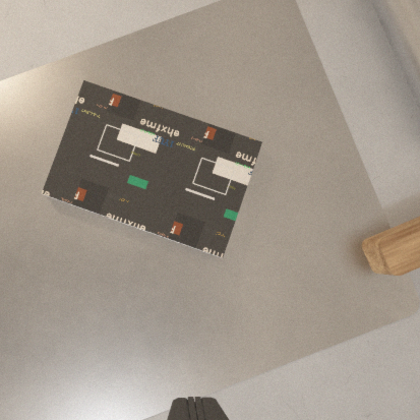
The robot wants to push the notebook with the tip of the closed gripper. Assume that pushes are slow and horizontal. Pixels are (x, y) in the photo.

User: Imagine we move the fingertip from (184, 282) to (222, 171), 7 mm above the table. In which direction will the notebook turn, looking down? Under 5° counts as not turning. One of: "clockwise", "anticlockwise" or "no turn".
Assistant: anticlockwise
